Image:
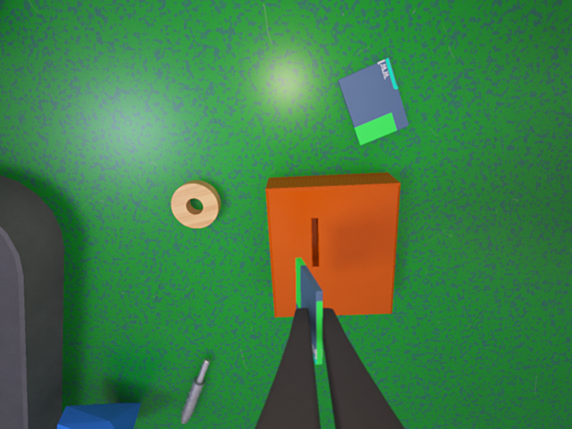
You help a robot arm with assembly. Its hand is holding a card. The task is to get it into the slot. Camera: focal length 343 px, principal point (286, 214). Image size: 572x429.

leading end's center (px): (298, 286)
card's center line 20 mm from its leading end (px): (310, 310)
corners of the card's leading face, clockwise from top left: (295, 257), (300, 257), (301, 315), (296, 315)
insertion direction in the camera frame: [0.02, -0.34, 0.94]
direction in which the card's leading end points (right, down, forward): [-0.16, -0.19, 0.97]
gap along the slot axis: 31 mm
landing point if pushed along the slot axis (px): (297, 252)
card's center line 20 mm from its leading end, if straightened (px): (299, 318)
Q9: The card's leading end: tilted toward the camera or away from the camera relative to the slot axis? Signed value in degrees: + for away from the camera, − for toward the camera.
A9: 7
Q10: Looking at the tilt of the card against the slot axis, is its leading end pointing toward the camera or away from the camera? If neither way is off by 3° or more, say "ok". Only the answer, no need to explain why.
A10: away
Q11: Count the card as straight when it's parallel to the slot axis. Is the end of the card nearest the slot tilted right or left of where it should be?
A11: left
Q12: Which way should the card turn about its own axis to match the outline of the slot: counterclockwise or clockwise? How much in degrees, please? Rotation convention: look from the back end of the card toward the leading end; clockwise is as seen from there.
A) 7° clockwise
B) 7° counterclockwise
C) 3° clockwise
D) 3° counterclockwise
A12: D
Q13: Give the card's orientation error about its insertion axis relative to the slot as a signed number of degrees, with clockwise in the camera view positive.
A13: 3°
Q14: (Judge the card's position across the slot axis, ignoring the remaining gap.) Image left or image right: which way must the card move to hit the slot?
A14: Image right
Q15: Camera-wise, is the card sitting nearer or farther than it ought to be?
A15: farther
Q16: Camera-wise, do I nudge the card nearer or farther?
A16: nearer
